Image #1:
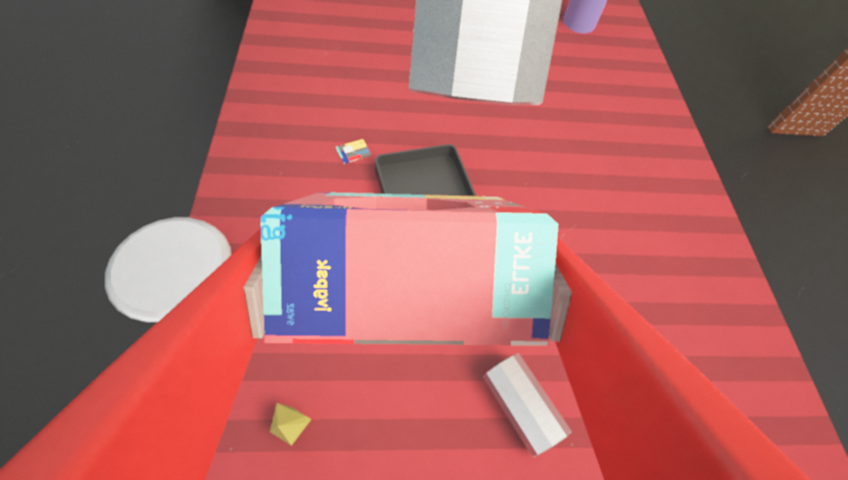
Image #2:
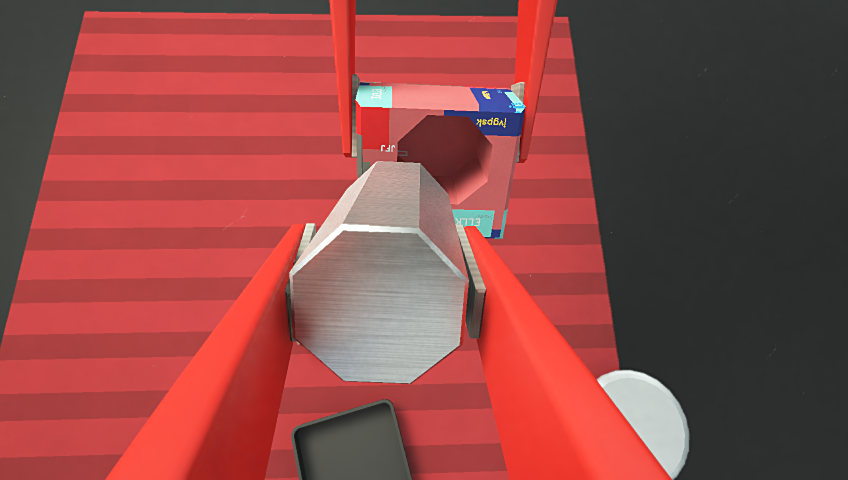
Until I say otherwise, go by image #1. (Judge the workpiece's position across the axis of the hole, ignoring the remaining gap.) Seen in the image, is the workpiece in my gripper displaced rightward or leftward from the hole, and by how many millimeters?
Rightward, 17.2 mm
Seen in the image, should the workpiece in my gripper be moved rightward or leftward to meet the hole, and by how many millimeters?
Leftward, 17.2 mm
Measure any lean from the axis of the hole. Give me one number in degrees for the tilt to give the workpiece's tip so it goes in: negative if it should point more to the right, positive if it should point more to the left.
-5°
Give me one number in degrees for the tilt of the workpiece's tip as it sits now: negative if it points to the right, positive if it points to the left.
+5°
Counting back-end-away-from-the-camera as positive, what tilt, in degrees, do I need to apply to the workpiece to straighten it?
12 degrees
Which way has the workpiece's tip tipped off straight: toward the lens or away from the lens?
Away from the lens, by 12°.
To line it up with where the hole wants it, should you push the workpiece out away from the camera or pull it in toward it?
Pull in
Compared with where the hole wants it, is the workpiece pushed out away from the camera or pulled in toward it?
Pushed out
